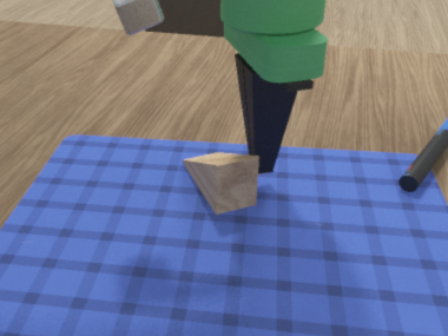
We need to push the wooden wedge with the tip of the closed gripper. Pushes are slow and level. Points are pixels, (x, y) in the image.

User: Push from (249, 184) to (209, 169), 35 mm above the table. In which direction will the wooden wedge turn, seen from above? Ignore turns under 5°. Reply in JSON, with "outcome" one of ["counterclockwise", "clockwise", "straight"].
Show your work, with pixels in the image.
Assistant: In the image, it goes mostly left.
The center of mass is at (222, 174). Projected to the push's height, it's at (222, 156).
The push's line passes below the center of mass.
Pushing left, below the center of mass, turns it clockwise.
Answer: {"outcome": "clockwise"}
